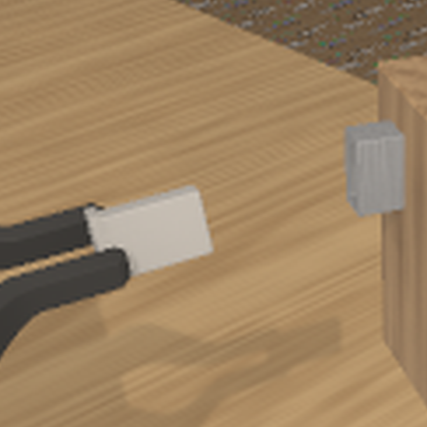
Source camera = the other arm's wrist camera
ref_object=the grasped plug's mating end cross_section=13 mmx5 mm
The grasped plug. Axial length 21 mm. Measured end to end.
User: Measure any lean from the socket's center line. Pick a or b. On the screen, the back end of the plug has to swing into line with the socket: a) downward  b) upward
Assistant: b
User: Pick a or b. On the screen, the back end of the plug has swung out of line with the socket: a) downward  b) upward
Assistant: a
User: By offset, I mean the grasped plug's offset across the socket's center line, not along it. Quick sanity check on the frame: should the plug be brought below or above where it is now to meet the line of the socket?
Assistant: Above
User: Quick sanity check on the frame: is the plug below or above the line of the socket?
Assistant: Below
